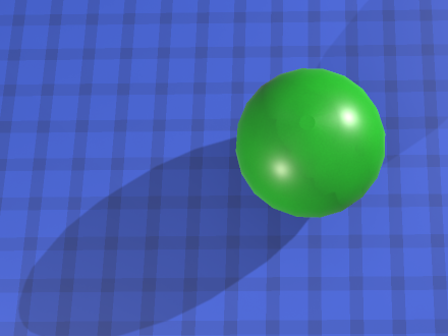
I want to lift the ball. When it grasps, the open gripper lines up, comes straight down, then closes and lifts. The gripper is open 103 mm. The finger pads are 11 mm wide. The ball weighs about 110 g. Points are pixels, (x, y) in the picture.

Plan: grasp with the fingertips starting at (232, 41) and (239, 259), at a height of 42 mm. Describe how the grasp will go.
A finger catches its edge, and pushes it aside.
